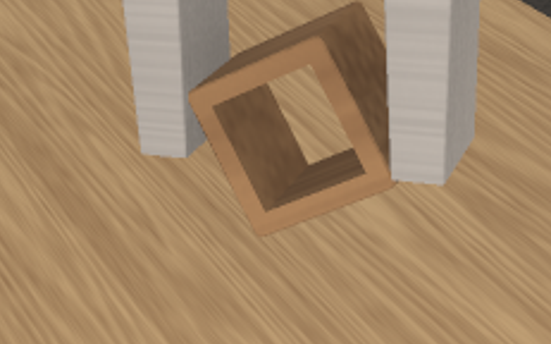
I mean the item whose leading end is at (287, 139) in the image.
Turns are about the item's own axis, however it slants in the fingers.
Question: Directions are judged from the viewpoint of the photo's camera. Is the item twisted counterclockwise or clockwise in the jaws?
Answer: Counterclockwise
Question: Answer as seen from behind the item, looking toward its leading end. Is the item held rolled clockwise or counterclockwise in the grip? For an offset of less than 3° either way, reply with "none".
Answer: Clockwise
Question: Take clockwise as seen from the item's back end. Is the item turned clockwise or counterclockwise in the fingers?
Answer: Clockwise
